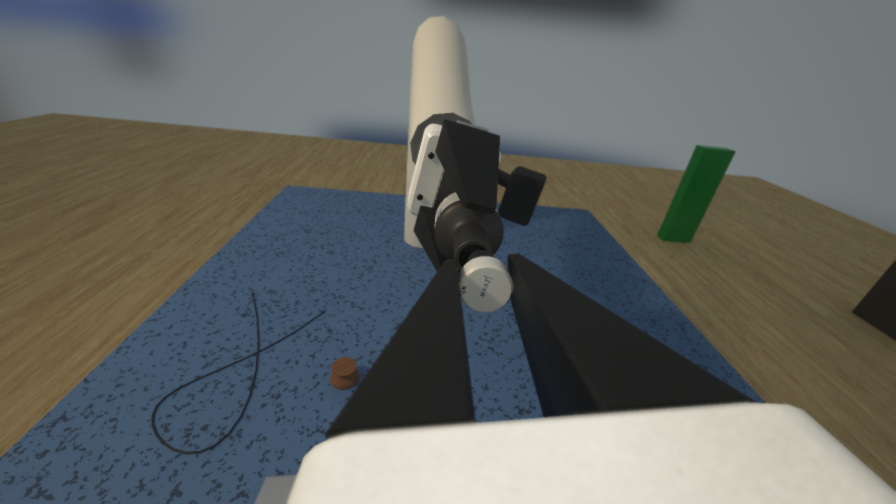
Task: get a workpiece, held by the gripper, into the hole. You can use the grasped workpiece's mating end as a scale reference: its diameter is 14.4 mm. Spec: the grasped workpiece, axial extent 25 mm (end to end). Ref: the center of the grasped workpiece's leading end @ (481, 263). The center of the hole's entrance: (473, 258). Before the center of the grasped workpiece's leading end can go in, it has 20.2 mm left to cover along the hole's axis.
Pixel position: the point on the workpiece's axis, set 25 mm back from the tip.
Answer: (486, 289)

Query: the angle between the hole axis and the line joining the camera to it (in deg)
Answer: 25°

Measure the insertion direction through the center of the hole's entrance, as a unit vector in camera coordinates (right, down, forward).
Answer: [-0.01, -0.40, 0.92]

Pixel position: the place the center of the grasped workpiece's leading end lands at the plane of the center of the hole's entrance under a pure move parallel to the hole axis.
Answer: (477, 245)

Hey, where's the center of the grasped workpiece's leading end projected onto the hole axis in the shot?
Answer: (477, 277)

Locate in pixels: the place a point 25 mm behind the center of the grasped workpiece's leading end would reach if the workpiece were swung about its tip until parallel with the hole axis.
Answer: (487, 292)

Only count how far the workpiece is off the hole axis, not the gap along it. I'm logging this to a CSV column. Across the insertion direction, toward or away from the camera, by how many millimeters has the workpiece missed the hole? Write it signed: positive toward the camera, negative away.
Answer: 6

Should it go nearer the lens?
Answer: No

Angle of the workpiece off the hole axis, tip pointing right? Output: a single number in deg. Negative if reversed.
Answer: 1

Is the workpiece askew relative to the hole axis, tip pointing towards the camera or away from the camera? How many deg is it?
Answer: Away, 3°

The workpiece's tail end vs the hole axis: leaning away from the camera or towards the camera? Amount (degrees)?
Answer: Towards, 3°
